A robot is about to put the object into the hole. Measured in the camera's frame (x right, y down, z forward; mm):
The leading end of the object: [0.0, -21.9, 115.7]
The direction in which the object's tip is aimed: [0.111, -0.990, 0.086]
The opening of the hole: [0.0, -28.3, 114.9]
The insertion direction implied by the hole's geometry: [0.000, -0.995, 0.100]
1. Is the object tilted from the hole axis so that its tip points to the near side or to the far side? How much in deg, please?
1° to the near side

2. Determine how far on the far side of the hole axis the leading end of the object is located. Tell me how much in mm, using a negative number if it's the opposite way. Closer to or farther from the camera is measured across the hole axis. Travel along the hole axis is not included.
1.5

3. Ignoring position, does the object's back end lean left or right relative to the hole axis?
Left
